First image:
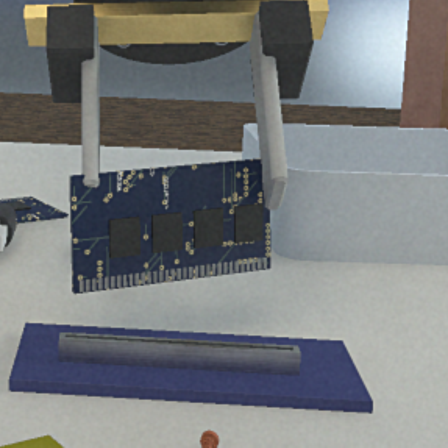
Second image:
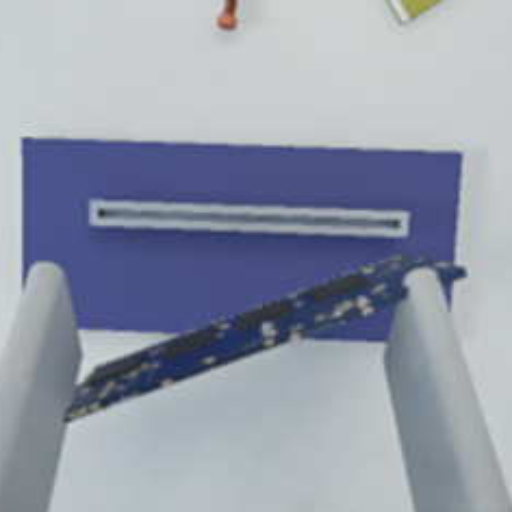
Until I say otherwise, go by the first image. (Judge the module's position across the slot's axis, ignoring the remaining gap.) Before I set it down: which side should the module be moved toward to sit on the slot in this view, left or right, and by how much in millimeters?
Right, 2.2 millimeters
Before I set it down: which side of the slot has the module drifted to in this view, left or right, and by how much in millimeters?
Left, 2.2 millimeters
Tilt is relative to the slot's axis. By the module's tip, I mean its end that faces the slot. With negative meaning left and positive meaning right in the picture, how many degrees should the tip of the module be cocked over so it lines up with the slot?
-4°
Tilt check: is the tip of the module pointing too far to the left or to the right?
right
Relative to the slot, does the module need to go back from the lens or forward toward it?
Forward toward the lens, 19.4 mm.
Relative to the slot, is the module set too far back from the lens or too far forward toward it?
Too far back from the lens, 19.4 mm.
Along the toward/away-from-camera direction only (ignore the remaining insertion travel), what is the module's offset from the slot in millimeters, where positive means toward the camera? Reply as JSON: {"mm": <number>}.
{"mm": -19.4}
